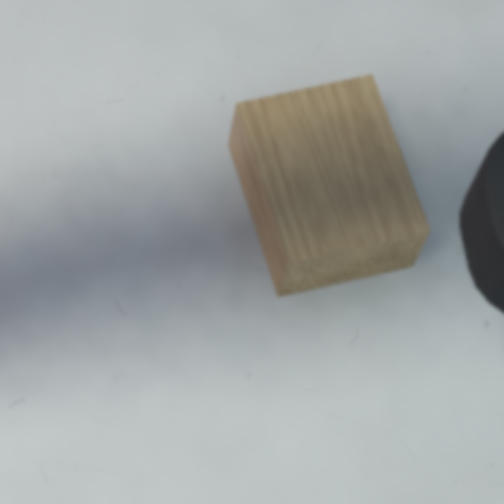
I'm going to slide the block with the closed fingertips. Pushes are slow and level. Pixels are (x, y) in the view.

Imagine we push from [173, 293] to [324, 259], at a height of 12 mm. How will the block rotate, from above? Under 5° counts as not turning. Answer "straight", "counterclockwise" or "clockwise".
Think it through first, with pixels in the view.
In the view, it goes mostly right.
The center of mass is at [325, 185]. Projected to the push's height, it's at [323, 189].
The push's line passes below the center of mass.
Pushing right, below the center of mass, turns it counterclockwise.
Answer: counterclockwise
